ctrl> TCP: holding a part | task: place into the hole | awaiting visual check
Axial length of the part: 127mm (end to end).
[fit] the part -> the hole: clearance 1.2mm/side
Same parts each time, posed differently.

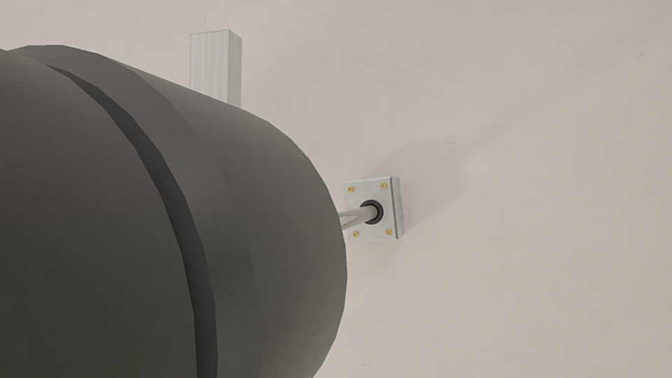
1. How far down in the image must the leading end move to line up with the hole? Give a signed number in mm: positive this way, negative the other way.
0.0

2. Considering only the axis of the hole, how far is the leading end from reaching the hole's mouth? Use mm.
Can't tell exactly when looking along the axis: probably 0 to 15 mm. A side view would settle it.

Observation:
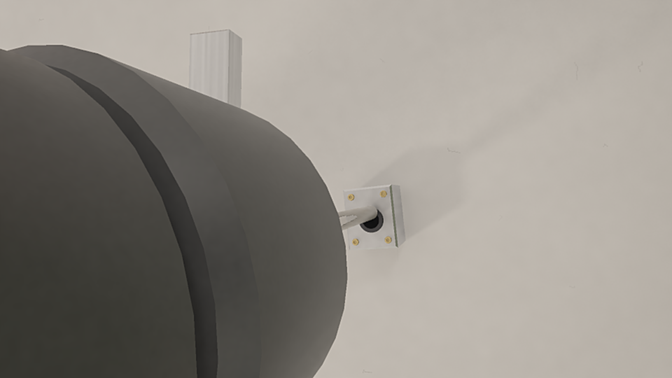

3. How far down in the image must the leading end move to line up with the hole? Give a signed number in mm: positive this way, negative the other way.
5.2

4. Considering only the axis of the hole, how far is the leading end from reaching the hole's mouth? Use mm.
Can't tell exactly when looking along the axis: probably 0 to 17 mm. A side view would settle it.
